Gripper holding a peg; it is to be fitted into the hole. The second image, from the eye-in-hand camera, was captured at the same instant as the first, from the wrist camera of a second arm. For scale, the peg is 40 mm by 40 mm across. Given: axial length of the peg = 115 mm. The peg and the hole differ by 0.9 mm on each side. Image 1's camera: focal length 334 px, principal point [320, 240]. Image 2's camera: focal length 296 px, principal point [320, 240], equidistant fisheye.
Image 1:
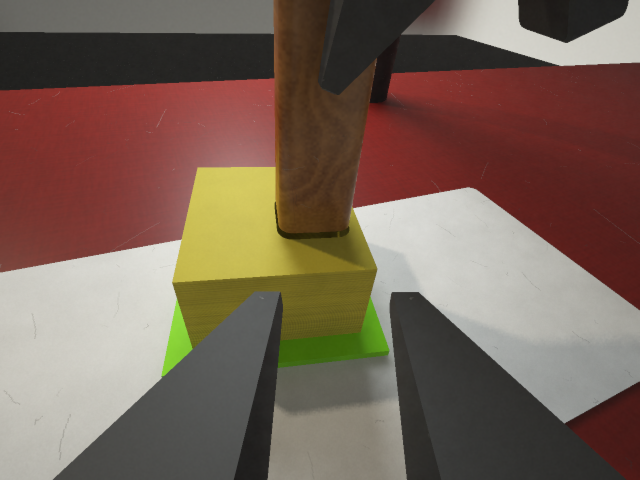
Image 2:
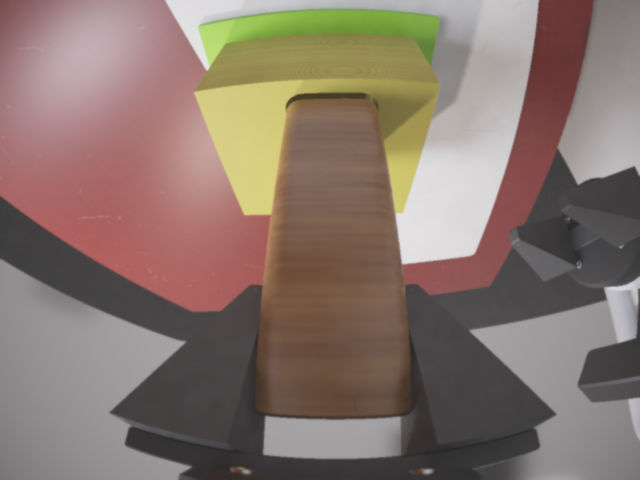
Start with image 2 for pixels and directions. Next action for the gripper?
It's lined up and straight, so guide it straight in.

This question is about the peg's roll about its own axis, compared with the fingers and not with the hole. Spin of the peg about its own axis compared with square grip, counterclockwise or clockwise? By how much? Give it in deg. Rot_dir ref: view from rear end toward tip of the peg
0°

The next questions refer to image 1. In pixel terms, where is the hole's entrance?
[310, 215]

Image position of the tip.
[311, 212]

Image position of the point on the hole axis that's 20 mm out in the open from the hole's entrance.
[312, 187]

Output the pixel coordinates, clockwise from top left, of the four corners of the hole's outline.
[273, 197], [337, 195], [352, 236], [278, 240]

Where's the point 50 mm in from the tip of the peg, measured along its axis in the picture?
[316, 130]

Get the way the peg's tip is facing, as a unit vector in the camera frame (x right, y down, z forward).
[-0.08, 0.76, 0.65]

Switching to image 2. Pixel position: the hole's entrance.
[332, 129]

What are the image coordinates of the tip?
[332, 132]

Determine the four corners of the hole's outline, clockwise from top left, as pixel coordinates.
[282, 94], [380, 93], [372, 159], [293, 160]

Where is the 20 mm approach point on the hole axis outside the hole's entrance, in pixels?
[332, 158]

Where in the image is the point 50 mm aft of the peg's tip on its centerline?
[333, 222]

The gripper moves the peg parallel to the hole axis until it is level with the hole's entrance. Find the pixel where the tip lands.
[332, 129]

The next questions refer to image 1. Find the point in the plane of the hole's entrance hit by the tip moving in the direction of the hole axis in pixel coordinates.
[310, 215]
